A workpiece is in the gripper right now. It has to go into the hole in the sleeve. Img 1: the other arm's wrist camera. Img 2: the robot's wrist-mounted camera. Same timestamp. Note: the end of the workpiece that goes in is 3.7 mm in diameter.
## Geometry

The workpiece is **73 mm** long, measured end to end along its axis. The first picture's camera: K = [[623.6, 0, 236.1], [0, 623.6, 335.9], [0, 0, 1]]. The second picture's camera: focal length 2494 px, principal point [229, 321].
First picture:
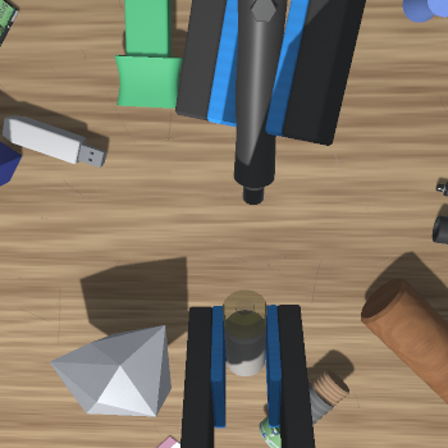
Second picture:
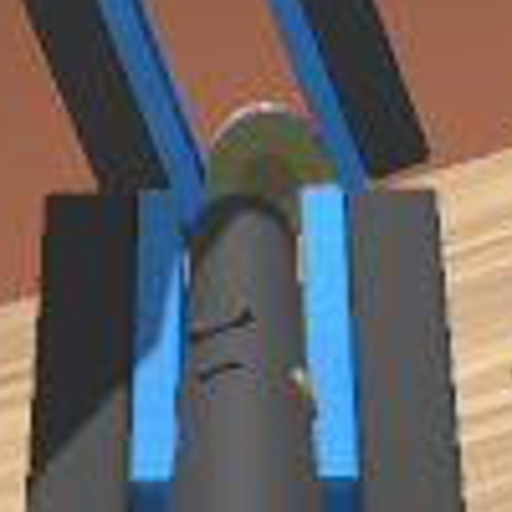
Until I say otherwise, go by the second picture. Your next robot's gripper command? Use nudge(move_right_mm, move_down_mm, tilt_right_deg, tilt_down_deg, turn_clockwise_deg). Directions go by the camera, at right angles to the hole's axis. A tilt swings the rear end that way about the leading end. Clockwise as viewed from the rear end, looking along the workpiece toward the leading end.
nudge(1.9, -0.3, 0, -8, 0)
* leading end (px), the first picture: [253, 198]
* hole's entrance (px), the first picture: [244, 307]
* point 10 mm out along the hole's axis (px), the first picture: [244, 278]
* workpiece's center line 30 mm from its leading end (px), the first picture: [261, 21]
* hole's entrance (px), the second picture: [267, 181]
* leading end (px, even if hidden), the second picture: [241, 229]
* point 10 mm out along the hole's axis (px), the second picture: [268, 192]
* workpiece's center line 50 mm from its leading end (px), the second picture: [244, 498]
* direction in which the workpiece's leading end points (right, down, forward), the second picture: [0.00, -0.28, 0.96]
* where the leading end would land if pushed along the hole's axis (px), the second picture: [243, 185]
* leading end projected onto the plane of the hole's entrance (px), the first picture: [253, 308]

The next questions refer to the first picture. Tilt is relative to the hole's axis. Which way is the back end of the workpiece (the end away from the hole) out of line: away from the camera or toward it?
Away from the camera
